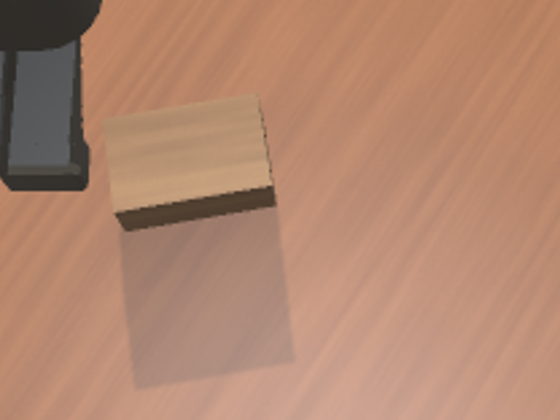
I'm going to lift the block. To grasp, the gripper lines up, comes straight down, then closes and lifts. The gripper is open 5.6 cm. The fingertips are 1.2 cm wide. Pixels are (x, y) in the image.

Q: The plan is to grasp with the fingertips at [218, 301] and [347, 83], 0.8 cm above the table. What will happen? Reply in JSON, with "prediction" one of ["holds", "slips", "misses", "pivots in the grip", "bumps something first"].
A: {"prediction": "slips"}
